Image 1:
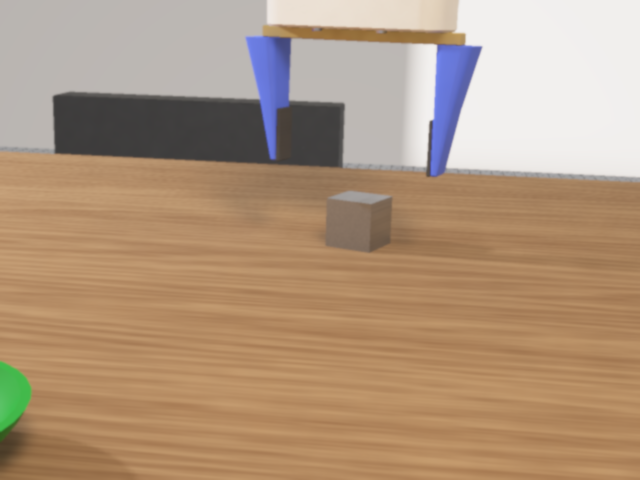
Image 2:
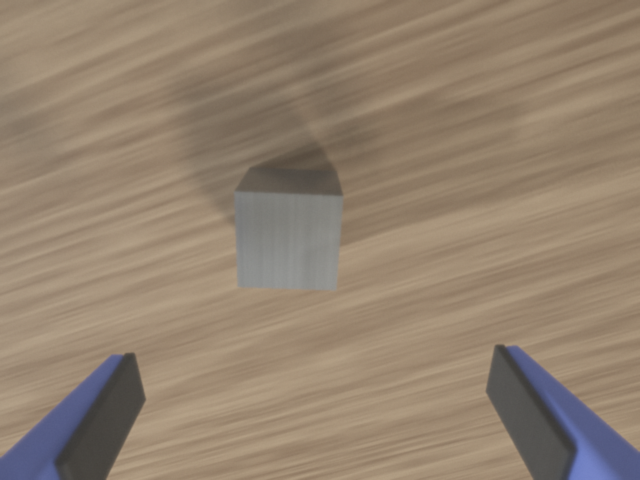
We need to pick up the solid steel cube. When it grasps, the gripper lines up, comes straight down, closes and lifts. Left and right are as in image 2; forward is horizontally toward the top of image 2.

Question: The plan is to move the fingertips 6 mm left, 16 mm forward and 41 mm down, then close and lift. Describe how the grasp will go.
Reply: It's held firmly, and lifts cleanly.

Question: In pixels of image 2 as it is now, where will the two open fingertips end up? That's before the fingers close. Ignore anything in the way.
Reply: (166, 243) and (425, 238)

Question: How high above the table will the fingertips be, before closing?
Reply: 6 mm

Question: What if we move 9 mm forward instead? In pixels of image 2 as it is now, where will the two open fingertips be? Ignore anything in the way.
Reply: (134, 343) and (495, 336)
